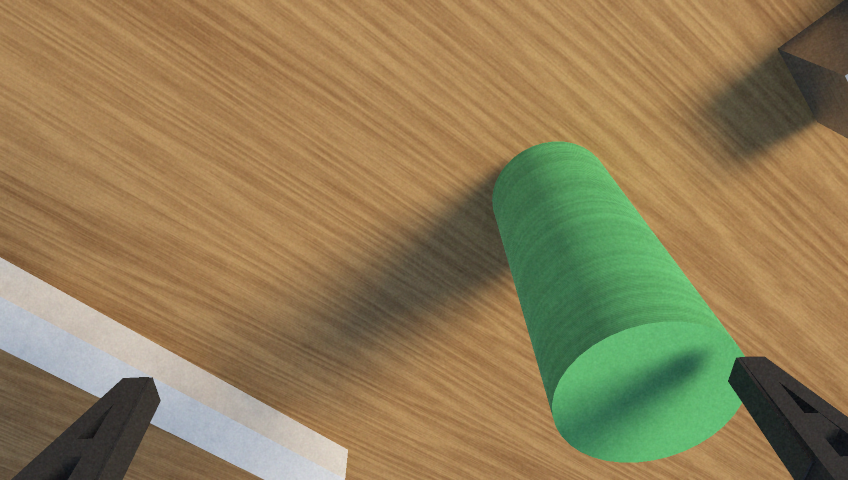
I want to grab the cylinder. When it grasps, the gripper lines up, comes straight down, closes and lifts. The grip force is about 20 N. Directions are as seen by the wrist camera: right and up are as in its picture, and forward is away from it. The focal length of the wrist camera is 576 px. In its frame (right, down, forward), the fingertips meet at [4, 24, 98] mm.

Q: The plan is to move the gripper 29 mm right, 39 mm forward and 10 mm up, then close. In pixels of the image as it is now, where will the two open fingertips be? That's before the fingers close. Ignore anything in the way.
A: [354, 306] and [765, 293]

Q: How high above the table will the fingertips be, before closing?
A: 57 mm

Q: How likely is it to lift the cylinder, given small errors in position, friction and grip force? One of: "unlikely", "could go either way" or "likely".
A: likely

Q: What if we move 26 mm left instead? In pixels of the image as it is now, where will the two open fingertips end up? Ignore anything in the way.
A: [3, 388] and [580, 369]
